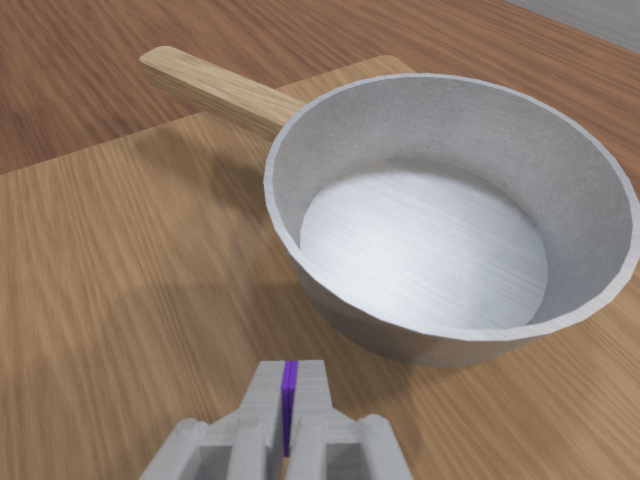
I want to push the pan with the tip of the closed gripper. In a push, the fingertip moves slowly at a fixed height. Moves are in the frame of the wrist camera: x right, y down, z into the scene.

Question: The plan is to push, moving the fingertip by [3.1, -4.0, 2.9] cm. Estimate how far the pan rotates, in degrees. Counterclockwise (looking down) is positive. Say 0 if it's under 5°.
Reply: 0
